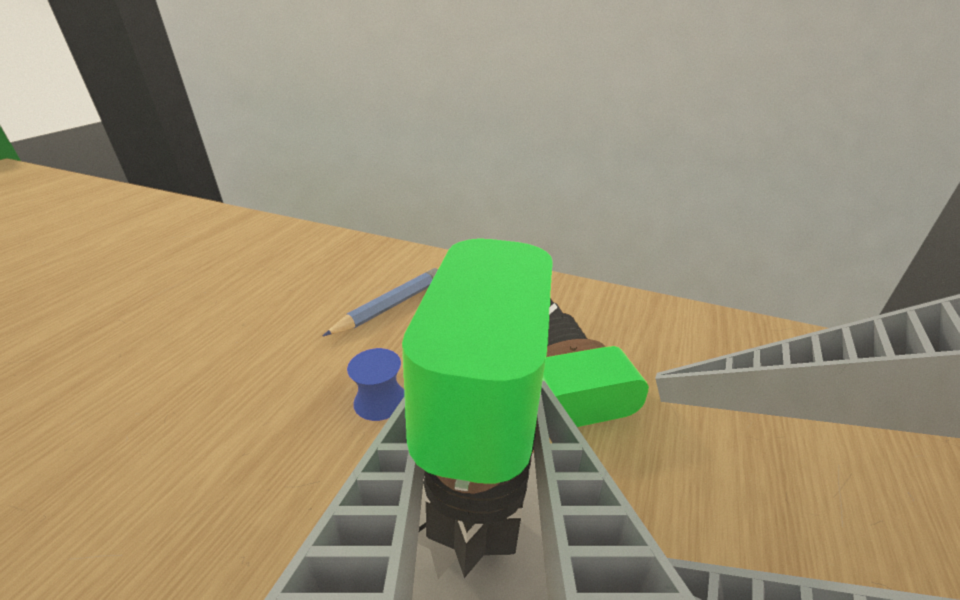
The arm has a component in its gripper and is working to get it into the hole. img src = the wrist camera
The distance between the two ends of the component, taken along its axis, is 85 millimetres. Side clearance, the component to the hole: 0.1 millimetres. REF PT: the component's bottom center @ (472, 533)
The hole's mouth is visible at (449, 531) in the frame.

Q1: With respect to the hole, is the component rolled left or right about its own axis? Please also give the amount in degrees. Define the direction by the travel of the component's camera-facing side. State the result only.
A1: Right, 1°

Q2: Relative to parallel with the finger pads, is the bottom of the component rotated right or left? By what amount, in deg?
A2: Left, 3°

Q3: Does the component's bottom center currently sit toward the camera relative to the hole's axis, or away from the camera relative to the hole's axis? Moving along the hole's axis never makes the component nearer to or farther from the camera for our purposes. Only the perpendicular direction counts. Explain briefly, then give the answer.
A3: Bottom at (472, 533), hole at (449, 531)
Gap along the axis ≈ 2.8 mm
Pushed straight in, it lands at (472, 538)
Its miss has a component of 8.8 px toward the camera
Scale that way ≈ 3.19 px/mm
Offset = 8.8 / 3.19 = 2.8 mm
=> Toward

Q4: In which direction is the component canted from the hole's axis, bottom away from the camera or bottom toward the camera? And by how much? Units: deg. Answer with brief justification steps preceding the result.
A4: If it were straight, the component would be seen about 29° from end-on
It's seen about 32° from end-on
Its tail end leans 32 - 29 = 3° away from the camera, so its bottom points toward the camera
=> Toward, 3°

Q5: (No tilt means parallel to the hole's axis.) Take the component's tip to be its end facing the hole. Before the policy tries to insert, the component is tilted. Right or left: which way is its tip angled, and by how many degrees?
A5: Left, 3 degrees

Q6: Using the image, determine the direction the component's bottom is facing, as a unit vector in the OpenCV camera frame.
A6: [-0.05, 0.85, 0.52]

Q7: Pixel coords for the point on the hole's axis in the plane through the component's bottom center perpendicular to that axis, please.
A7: (449, 526)
